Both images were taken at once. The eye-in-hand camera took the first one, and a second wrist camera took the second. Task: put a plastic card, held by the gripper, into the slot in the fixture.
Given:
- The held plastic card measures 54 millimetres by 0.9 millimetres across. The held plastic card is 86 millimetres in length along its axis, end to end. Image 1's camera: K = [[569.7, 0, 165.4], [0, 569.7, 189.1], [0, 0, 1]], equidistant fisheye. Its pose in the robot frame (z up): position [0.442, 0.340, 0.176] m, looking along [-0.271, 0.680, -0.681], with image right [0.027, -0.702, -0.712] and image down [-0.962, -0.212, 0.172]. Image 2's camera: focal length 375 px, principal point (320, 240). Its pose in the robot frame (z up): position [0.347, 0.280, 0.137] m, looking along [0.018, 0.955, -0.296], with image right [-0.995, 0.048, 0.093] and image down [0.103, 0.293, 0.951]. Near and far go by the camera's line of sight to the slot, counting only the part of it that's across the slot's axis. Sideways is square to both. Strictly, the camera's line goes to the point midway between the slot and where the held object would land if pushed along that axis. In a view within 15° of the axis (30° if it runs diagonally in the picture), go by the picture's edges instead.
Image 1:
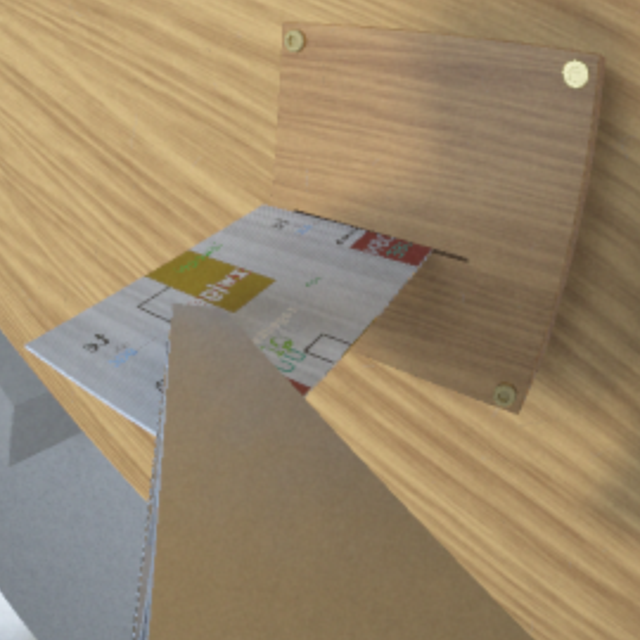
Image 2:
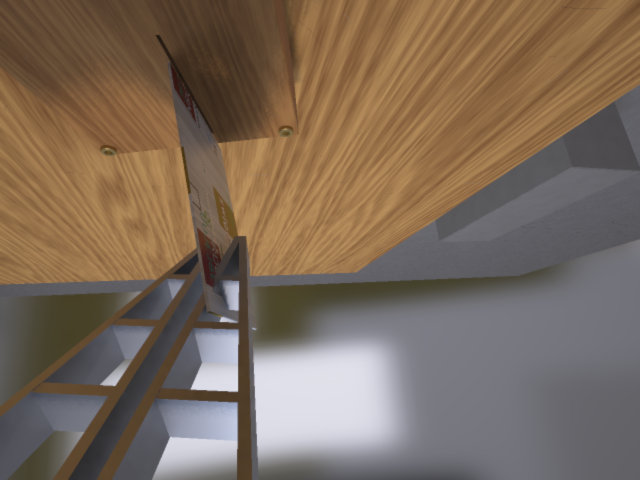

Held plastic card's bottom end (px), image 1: (342, 225)
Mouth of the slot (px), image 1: (375, 234)
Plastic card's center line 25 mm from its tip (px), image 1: (295, 264)
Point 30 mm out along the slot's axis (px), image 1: (320, 264)
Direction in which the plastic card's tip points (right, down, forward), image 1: [0.69, -0.33, 0.64]
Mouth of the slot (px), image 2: (190, 93)
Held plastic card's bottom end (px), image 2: (198, 112)
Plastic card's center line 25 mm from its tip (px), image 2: (208, 165)
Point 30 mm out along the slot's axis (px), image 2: (189, 163)
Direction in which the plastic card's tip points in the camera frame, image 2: [-0.25, -0.91, 0.32]
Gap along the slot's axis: 1.7 mm
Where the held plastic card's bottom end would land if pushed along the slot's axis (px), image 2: (198, 109)
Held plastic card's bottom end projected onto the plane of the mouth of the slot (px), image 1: (345, 224)
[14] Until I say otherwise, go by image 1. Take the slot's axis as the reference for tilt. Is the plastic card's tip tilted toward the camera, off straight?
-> Yes.
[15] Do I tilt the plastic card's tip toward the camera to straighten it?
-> No.
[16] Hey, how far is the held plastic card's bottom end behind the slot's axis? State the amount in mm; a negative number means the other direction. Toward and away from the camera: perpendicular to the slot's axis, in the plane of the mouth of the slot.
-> +7.2
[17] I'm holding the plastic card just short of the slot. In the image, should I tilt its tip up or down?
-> Down
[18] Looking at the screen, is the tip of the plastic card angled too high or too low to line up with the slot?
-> Too high
